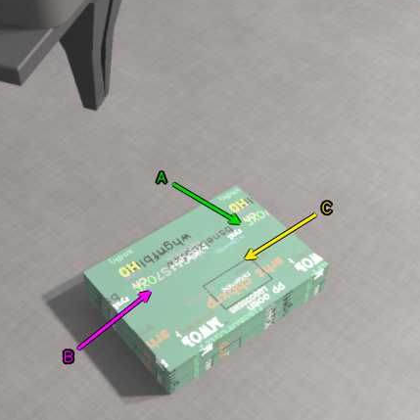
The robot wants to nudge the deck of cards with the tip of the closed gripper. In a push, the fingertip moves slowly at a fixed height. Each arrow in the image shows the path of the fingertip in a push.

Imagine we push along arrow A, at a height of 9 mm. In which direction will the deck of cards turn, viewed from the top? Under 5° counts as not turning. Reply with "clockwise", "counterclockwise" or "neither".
clockwise

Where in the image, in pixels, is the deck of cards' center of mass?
[206, 280]

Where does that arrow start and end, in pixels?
From [174, 184] to [238, 222]
